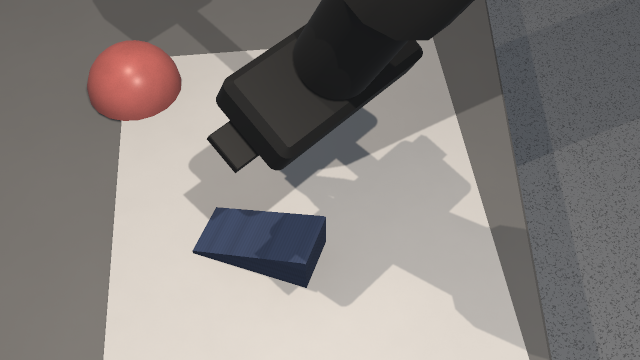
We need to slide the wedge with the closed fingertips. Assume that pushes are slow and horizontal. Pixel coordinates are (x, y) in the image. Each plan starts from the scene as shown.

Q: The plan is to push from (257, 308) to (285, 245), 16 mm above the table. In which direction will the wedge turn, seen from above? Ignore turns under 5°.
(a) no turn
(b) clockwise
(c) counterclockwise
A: c

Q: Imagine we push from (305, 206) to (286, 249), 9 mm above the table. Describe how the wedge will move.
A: It slides, and turns clockwise by about 35° (seen from above).

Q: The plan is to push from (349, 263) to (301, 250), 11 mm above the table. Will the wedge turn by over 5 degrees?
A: No
